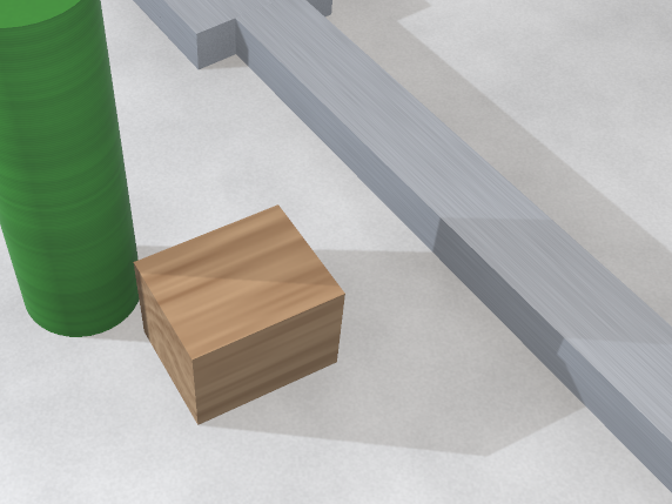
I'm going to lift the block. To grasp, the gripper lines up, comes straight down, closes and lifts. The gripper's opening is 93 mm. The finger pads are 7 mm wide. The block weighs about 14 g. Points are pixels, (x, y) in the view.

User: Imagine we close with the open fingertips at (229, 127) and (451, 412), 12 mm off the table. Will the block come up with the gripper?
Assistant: No
